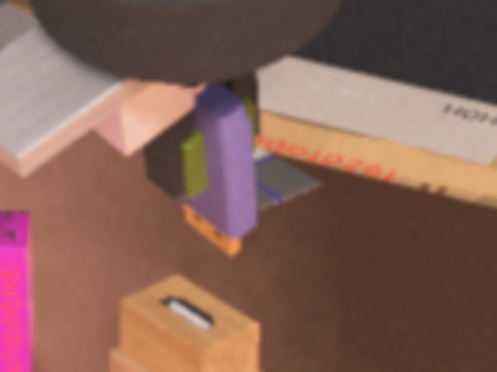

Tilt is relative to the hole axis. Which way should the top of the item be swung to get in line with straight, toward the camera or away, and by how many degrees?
Away from the camera, 21.0°

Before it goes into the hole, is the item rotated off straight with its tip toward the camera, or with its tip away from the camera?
It's rotated with its tip away from the camera.

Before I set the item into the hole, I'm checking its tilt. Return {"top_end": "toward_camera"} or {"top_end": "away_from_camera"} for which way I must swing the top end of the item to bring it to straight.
{"top_end": "away_from_camera"}

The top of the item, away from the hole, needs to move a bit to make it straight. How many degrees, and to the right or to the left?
4.3° to the right

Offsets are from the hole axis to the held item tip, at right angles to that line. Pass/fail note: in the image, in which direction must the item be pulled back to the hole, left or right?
Left

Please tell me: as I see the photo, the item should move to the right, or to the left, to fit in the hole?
To the left

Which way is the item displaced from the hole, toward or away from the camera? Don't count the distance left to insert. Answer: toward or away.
away

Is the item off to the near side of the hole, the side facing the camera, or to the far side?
far
